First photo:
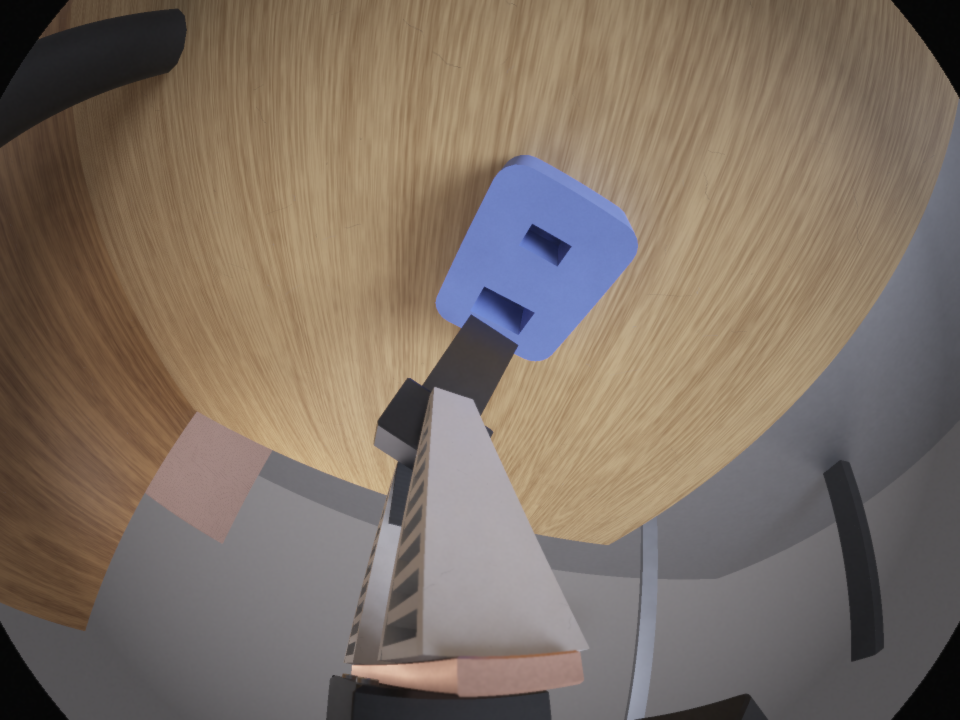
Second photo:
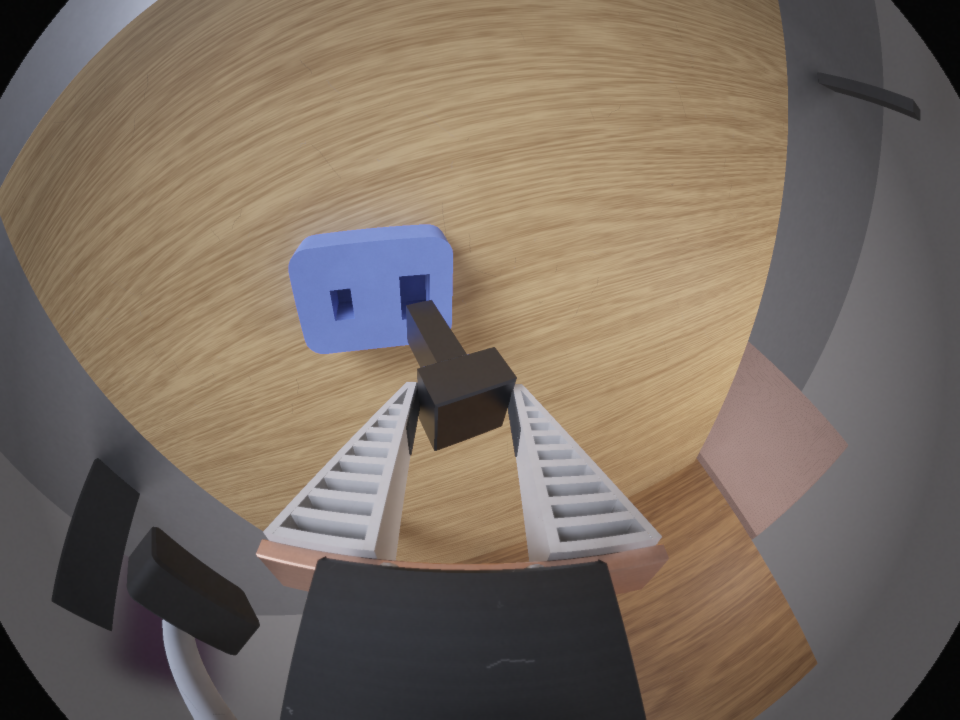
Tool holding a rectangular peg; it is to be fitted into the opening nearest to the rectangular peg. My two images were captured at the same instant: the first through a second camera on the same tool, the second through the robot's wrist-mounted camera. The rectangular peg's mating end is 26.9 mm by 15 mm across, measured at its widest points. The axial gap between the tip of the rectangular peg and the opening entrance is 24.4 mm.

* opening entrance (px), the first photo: [502, 311]
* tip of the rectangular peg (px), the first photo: [489, 337]
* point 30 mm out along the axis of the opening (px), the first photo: [492, 347]
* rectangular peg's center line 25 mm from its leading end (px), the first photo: [466, 375]
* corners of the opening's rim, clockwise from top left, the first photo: [484, 286], [534, 312], [518, 335], [470, 310]
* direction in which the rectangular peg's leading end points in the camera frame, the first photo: [0.43, -0.72, 0.54]
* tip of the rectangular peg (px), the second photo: [419, 321]
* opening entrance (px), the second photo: [415, 297]
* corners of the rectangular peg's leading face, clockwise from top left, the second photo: [405, 305], [431, 299], [430, 335], [407, 341]
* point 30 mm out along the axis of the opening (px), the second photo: [420, 322]
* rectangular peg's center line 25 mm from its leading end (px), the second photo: [435, 350]
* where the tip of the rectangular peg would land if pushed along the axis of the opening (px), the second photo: [415, 301]
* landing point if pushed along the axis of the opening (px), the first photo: [497, 309]
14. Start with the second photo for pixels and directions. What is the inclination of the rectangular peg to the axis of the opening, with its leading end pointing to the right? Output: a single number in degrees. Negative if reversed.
-12
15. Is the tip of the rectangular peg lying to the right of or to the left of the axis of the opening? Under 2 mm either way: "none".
none
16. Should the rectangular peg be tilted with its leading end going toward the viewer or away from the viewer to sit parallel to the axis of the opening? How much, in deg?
away, 11°
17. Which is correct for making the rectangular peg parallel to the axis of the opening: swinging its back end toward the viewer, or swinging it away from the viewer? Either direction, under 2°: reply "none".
toward
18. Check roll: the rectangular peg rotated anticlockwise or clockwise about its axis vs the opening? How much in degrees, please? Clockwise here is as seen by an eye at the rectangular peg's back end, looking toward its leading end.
0°
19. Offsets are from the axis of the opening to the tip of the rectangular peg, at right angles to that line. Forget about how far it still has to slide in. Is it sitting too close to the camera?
No
